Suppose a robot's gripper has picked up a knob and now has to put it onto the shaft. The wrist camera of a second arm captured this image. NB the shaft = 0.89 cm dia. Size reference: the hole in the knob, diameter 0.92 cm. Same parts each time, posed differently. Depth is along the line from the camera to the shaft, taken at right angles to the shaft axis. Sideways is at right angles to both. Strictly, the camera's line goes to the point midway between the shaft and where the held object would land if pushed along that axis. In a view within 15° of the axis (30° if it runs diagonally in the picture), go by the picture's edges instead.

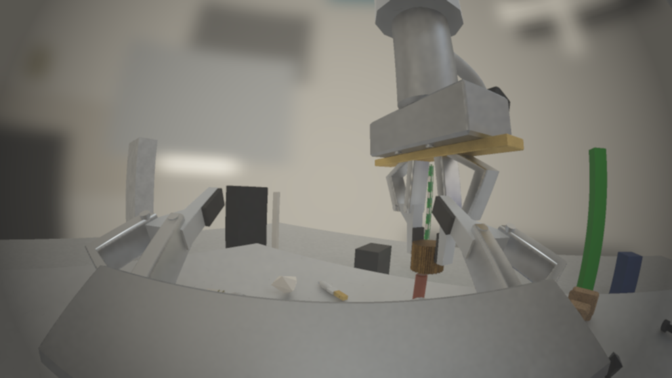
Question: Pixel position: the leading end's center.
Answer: [426, 269]
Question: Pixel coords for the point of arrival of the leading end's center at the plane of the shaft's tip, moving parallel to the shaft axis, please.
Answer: [425, 276]
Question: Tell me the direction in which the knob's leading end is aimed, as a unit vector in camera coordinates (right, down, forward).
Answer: [-0.02, 1.00, 0.00]

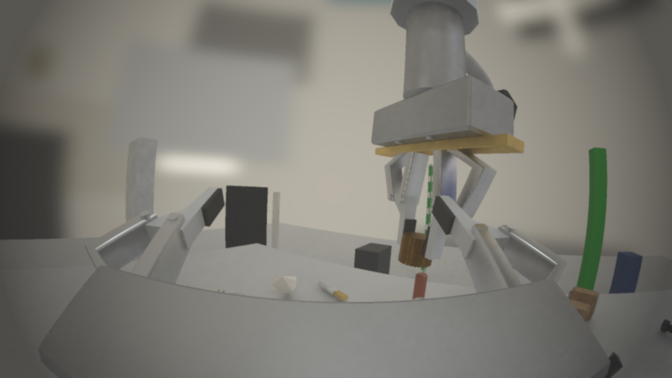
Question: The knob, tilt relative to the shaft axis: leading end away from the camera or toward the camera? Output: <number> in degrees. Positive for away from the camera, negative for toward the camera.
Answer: 1
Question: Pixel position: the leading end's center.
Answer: [414, 262]
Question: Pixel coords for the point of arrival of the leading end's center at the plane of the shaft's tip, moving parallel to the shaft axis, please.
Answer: [412, 275]
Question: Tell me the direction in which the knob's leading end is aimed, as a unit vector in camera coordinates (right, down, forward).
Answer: [-0.12, 0.99, 0.05]

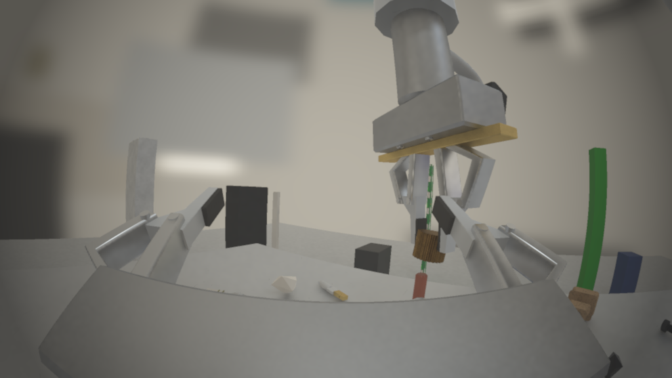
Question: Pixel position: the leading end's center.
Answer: [428, 258]
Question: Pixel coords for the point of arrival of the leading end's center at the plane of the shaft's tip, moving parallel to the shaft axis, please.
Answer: [426, 273]
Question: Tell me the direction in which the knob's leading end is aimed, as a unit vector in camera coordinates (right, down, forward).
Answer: [-0.18, 0.98, 0.04]

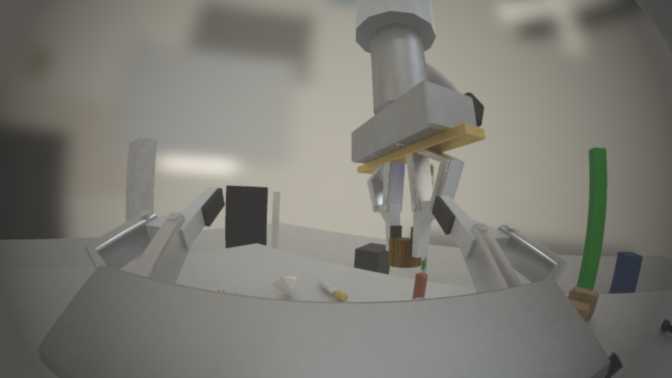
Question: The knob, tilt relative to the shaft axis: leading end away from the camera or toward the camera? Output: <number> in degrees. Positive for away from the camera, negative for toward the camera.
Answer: -5
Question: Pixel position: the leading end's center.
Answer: [404, 264]
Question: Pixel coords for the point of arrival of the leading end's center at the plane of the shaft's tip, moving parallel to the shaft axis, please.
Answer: [403, 273]
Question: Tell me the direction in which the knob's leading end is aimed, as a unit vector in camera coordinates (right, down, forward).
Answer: [-0.02, 0.99, -0.10]

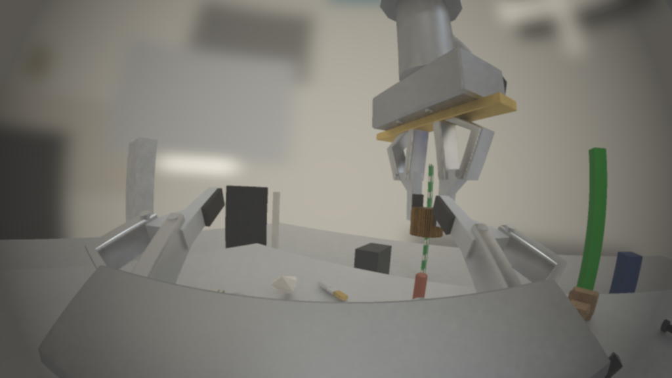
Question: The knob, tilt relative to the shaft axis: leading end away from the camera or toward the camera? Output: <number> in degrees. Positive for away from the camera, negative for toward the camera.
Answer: 0
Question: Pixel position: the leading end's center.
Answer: [426, 234]
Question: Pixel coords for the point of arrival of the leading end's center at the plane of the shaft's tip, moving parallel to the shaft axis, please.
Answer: [421, 274]
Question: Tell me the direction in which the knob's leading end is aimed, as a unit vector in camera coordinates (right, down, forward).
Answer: [-0.05, 1.00, 0.00]

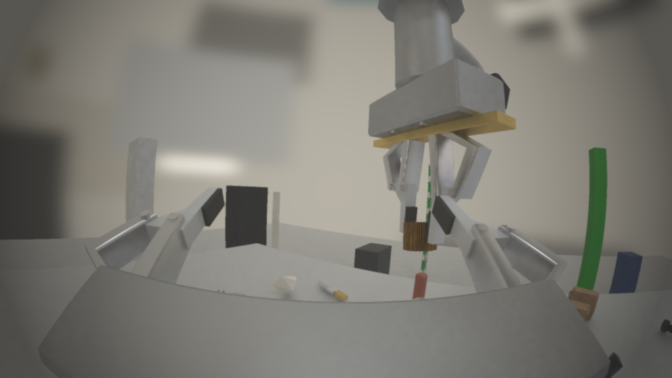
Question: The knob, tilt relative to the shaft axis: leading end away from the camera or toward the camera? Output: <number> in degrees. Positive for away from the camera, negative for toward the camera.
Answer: -6
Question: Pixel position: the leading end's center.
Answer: [419, 249]
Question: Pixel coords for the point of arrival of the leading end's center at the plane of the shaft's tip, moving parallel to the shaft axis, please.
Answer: [416, 275]
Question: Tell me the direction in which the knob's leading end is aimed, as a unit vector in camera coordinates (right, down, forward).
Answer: [-0.01, 0.99, -0.11]

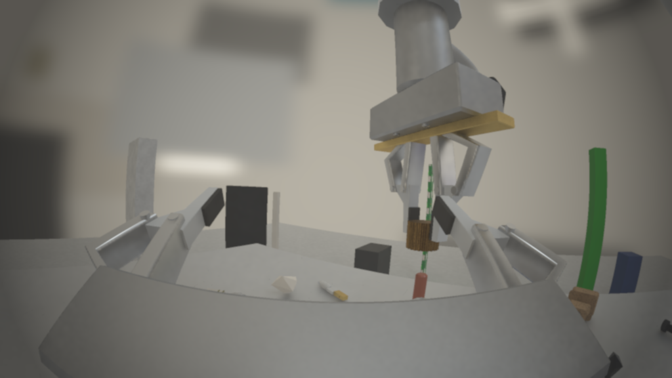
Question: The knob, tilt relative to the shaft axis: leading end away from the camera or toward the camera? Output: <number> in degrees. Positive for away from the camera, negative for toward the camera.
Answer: -1
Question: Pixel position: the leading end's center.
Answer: [422, 247]
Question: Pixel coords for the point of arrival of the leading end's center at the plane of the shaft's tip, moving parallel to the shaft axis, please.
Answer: [419, 273]
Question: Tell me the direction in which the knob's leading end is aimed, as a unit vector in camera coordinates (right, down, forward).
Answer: [-0.05, 1.00, -0.01]
